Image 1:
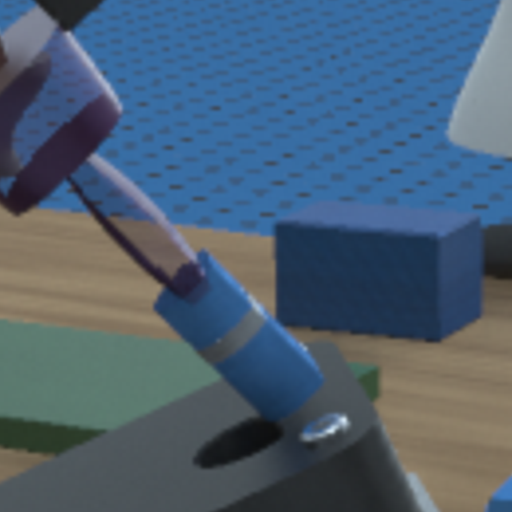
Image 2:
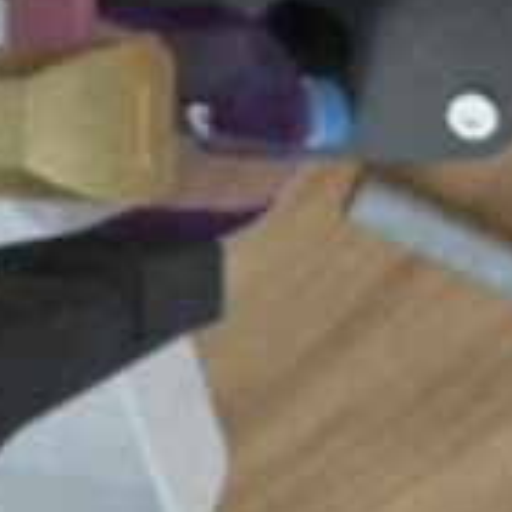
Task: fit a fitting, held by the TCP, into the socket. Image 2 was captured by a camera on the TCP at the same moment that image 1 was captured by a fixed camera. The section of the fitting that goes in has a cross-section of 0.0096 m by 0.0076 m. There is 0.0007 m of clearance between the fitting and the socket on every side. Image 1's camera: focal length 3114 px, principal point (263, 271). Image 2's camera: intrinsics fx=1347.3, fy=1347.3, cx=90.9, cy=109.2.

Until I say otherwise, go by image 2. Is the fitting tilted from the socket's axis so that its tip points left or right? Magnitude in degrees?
right, 3 deg
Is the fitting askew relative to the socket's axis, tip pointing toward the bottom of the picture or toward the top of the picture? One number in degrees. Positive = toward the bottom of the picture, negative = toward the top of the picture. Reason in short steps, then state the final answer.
Tip at (304, 117)
50 mm back along its center line: (105, 121)
If it were straight, that would be at (126, 341)
The difference has a component of 196.9 px toward the top of the picture
At about 12.05 px/mm, that's 196.9 / 12.05 = 16.3 mm
Its back end leans asin(16.3 / 50) = 19° that way, so its tip points toward the bottom of the picture
Final answer: 19
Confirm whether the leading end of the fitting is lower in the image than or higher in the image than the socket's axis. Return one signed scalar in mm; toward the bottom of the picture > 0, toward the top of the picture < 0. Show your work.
Tip at (304, 117), socket at (301, 47)
Gap along the axis ≈ 2.2 mm
Pushed straight in, it lands at (310, 110)
Its miss has a component of 61.8 px toward the bottom of the picture
Scale that way ≈ 8.74 px/mm
Offset = 61.8 / 8.74 = 7.1 mm
Final answer: 7.1
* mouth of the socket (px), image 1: (245, 438)
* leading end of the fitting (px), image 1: (301, 388)
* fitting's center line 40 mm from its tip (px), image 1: (24, 112)
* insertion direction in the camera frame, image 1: [0.40, 0.88, 0.26]
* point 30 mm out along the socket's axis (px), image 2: (208, 146)
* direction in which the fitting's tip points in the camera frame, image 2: [0.44, 0.00, 0.90]
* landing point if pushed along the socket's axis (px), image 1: (309, 407)
